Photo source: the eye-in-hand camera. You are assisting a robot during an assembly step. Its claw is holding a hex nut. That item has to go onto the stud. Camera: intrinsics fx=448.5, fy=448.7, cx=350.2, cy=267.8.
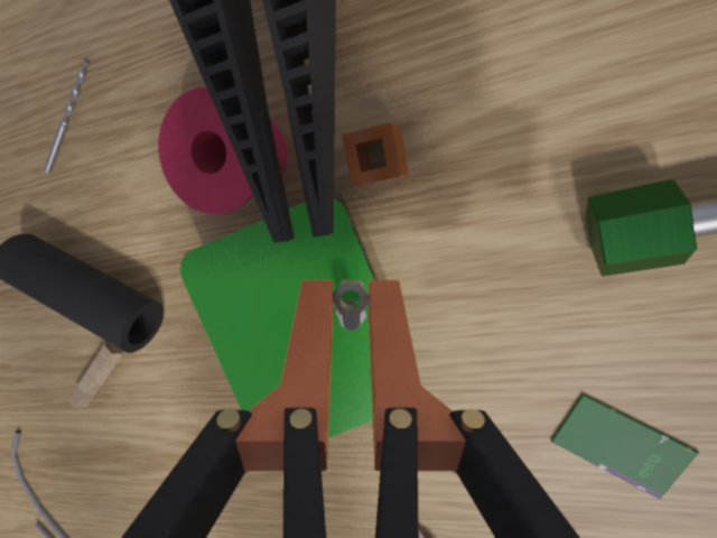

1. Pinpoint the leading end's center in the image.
(350, 294)
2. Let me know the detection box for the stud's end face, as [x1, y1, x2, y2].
[343, 313, 360, 330]
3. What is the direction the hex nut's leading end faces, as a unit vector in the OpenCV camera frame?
[0.00, -0.25, 0.97]
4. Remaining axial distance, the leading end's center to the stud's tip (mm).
Hard to tell from nearly end-on: roughly 4 to 20 mm. A look from the side would help.
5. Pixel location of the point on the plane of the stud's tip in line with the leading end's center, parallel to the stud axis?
(350, 289)
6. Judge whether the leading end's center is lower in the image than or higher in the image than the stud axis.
Higher
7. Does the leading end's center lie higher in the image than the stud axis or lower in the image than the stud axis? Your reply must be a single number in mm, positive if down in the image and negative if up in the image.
-11.2
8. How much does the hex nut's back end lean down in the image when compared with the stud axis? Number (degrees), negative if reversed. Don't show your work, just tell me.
8.9
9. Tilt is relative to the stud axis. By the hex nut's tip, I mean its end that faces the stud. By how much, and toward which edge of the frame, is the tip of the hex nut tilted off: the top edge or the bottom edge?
8.9° toward the top edge
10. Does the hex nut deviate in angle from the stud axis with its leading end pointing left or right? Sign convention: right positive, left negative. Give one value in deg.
0.4
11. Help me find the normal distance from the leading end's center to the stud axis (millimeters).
11.2
